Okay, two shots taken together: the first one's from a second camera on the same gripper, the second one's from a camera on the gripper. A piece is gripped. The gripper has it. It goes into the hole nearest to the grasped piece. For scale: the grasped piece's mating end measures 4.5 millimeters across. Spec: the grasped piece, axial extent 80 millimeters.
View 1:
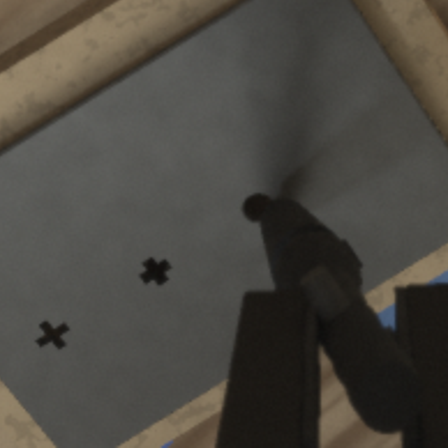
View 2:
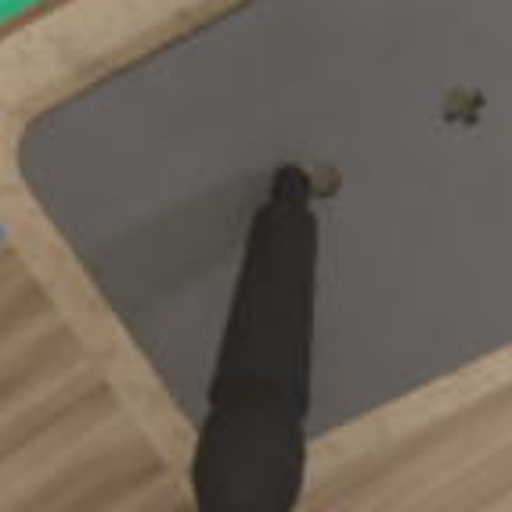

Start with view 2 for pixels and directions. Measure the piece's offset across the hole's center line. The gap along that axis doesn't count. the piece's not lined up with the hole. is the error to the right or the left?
to the left
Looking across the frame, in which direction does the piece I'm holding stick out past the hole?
To the left.
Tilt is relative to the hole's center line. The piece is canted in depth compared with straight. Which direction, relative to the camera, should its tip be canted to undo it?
Away from the camera
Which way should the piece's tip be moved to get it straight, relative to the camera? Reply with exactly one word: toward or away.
away
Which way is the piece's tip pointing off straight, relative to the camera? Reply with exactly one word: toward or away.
toward
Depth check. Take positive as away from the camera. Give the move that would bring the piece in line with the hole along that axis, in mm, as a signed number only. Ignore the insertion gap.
+0.7
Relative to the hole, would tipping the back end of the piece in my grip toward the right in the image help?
Yes
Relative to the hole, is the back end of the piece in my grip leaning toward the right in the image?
No
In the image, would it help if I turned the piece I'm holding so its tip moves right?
No
